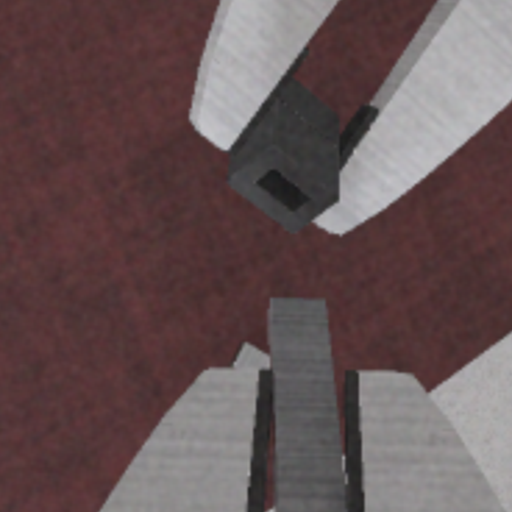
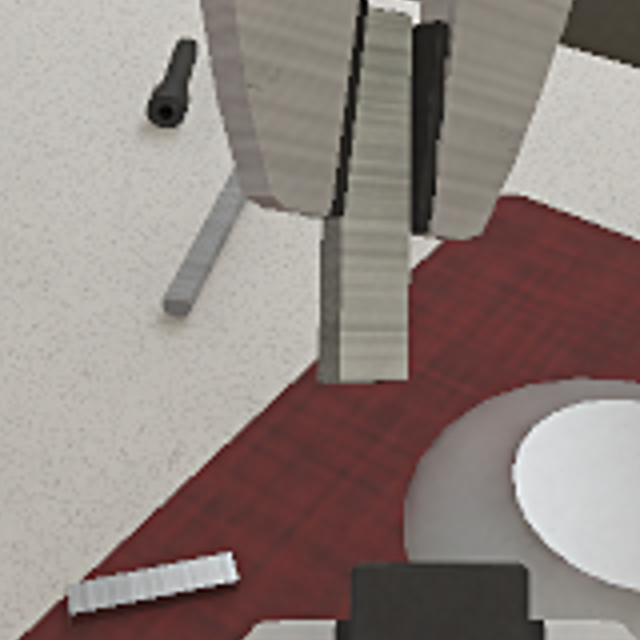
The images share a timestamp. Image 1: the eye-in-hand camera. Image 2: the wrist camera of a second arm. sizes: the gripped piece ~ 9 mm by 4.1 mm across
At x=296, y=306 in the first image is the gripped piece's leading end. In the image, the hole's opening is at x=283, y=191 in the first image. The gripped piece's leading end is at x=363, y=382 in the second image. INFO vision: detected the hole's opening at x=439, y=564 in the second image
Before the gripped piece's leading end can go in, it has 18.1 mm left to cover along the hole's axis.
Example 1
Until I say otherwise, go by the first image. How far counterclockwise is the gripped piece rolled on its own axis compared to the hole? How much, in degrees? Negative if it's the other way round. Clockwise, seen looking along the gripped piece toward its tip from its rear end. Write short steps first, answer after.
Across its tip, its midline runs from x=269, y=305 to x=323, y=308
Matched to the hole, that would run from x=277, y=292 to x=315, y=321
So it's rolled about 39° counterclockwise
Answer: 39
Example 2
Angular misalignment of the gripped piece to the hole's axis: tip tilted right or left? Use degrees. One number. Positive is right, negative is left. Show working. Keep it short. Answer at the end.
Tip at x=296, y=306
30 mm back along its center line: x=307, y=464
If it were straight, that would be at x=290, y=477
The difference has a component of 16.8 px right
At about 7.32 px/mm, that's 16.8 / 7.32 = 2.3 mm
Its rear end leans asin(2.3 / 30) = 4° that way, so its tip points left
Answer: -4
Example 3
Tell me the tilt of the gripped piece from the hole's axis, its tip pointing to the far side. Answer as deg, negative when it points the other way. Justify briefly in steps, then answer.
Tip at x=296, y=306
30 mm back along its center line: x=307, y=464
If it were straight, that would be at x=290, y=477
The difference has a component of 12.6 px to the near side
At about 4.65 px/mm, that's 12.6 / 4.65 = 2.7 mm
Its rear end leans asin(2.7 / 30) = 5° that way, so its tip points to the far side
Answer: 5
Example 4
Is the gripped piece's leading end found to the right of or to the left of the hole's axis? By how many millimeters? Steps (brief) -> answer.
Tip at x=296, y=306, hole at x=283, y=191
Gap along the axis ≈ 18.1 mm
Pushed straight in, it lands at x=299, y=229
Its miss has a component of 18.2 px right
Scale that way ≈ 5.55 px/mm
Offset = 18.2 / 5.55 = 3.3 mm
Answer: 3.3 mm right
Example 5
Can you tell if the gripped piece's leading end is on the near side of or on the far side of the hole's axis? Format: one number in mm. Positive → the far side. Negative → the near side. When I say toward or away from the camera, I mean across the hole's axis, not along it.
8.7
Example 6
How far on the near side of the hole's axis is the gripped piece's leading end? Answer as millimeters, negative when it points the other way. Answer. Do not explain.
-8.7
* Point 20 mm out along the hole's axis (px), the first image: x=278, y=276
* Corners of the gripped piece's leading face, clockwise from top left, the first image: x=270, y=295, x=325, y=298, x=322, y=317, x=268, y=315
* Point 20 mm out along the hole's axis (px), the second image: x=439, y=360
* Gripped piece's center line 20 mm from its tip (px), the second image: x=366, y=196
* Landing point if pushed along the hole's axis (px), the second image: x=360, y=562
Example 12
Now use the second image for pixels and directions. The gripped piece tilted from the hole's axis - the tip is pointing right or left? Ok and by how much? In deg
0°
